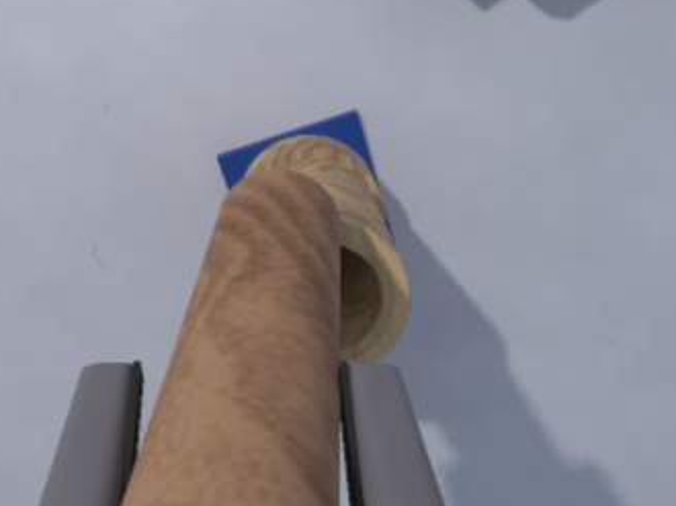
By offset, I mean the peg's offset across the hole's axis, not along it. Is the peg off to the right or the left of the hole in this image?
The left
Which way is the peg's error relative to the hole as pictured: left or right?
Left
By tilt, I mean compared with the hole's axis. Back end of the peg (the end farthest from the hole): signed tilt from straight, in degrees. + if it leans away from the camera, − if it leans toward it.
7°
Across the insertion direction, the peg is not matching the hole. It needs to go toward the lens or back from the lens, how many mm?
Back from the lens, 20.6 mm.
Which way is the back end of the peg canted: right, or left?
It's canted left.
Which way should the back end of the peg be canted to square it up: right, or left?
It should be canted right.
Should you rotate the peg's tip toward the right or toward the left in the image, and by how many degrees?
Toward the left, 5°
